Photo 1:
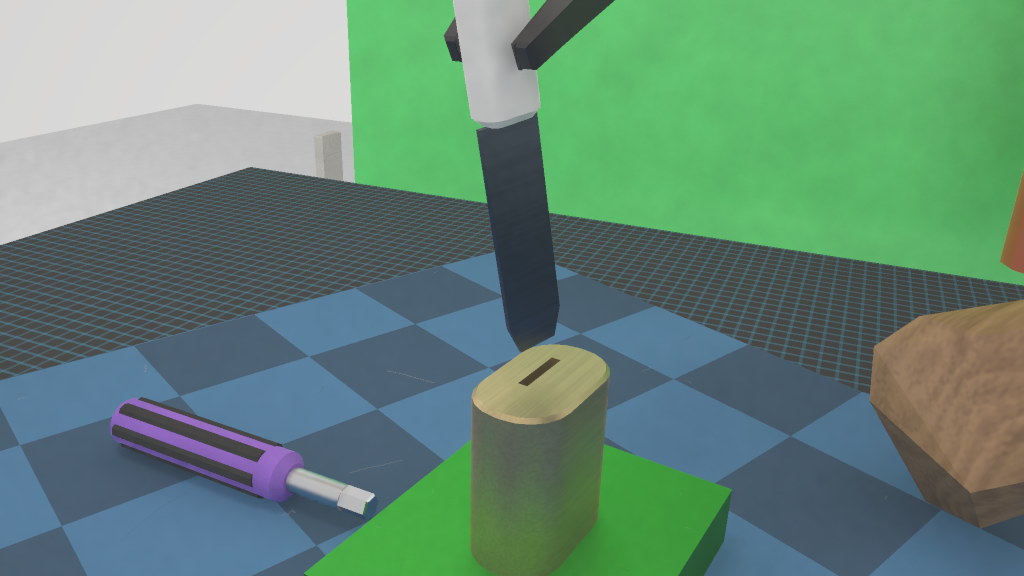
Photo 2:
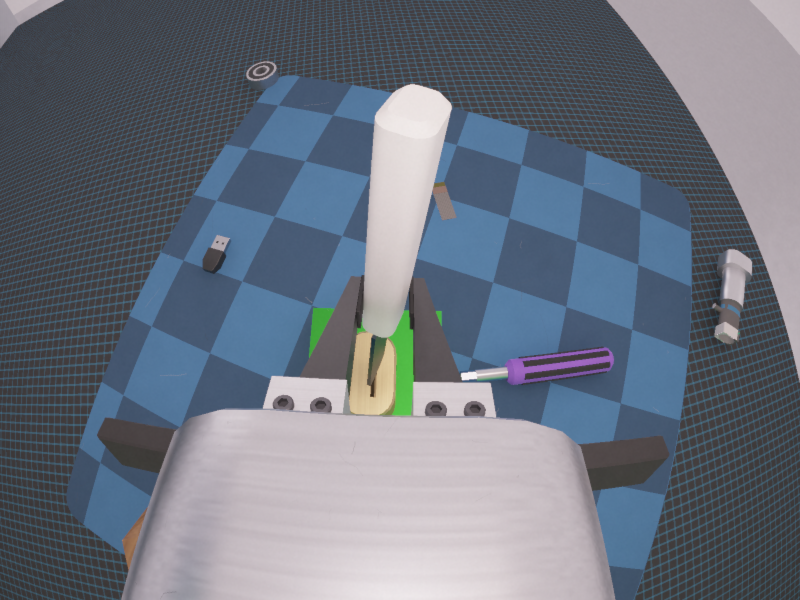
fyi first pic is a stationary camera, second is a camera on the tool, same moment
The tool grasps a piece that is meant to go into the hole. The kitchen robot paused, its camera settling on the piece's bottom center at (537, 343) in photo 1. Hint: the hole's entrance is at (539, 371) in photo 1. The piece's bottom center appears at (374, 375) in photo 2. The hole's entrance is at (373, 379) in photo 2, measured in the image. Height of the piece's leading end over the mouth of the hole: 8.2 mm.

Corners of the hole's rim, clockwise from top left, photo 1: (517, 383), (551, 357), (560, 360), (527, 386)
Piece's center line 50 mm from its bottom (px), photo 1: (512, 159)
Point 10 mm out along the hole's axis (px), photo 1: (541, 337)
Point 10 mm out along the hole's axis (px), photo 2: (372, 375)
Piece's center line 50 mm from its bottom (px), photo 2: (381, 329)
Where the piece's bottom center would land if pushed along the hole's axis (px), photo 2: (375, 378)
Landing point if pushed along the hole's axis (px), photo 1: (536, 371)

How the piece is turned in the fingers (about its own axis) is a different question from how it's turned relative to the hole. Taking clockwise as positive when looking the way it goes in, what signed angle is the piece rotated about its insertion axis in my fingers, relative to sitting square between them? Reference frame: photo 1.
20.5°

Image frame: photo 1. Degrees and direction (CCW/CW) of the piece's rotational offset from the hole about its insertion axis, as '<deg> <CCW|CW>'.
20.9 CW

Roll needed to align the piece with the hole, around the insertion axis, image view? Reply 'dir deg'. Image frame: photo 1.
ccw 20.9

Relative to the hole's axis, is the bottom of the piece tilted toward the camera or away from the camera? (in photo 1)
Away

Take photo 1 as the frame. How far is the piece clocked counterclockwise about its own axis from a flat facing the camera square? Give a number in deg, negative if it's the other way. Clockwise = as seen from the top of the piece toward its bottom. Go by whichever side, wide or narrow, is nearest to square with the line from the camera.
+34.8

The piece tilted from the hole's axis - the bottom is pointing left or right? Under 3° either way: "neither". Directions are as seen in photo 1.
Right

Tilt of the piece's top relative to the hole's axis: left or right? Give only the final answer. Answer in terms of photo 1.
Left
